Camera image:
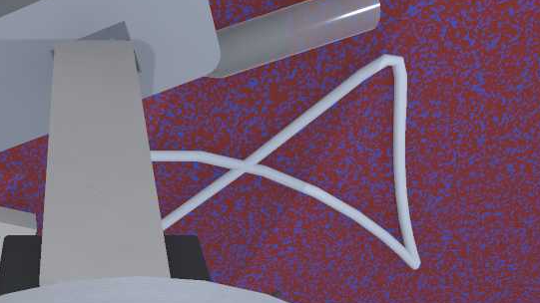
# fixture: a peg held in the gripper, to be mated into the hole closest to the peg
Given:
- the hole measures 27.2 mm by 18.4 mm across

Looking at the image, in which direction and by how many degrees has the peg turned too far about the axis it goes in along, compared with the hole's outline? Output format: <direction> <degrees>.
clockwise 22

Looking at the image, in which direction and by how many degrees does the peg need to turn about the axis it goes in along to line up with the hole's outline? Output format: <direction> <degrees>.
counterclockwise 22

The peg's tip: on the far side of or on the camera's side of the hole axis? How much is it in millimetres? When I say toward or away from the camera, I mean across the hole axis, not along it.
far side, 0.3 mm

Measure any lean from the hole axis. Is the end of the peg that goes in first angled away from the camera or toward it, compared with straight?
toward

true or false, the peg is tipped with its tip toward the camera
true

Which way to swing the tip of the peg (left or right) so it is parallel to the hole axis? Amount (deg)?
left, 1°

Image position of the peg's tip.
(92, 65)

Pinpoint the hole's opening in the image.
(95, 61)

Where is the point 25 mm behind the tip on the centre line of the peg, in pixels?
(94, 98)

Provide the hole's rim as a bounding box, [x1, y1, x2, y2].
[51, 23, 139, 97]

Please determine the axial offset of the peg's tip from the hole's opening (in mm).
2.2 mm

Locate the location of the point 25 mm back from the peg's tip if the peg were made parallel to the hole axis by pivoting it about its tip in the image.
(95, 90)

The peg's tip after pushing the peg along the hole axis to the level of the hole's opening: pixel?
(92, 63)
